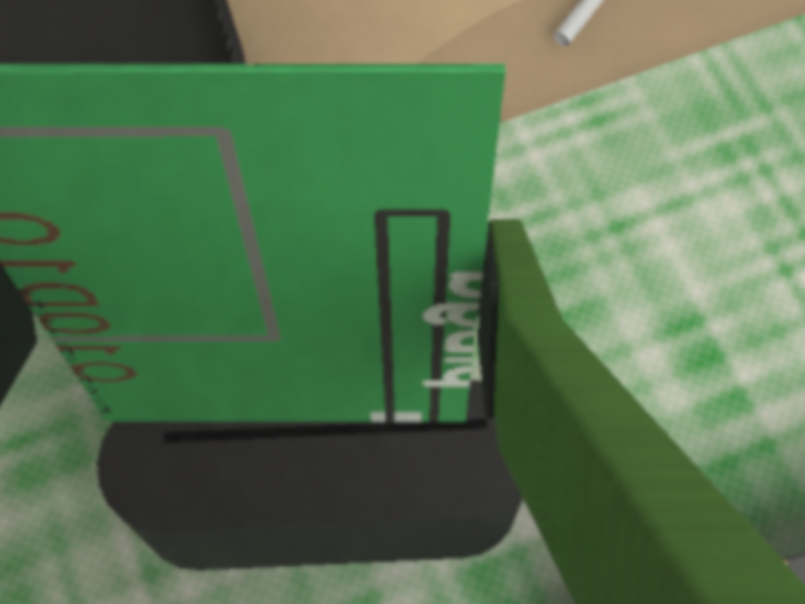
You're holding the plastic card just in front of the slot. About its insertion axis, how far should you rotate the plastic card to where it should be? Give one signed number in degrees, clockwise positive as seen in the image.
-2.6°
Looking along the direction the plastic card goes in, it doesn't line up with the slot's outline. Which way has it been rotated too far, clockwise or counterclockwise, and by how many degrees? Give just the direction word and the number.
clockwise 2.6
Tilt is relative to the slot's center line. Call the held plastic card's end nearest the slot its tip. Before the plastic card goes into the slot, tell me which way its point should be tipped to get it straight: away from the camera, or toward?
Away
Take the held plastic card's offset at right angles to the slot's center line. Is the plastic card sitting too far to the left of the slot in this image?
Yes
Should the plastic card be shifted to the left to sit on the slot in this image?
No
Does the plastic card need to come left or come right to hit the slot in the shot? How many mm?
Right, 5.6 mm
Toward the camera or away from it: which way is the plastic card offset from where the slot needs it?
Toward
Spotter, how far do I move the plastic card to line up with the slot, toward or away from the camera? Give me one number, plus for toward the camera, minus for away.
-3.6 mm
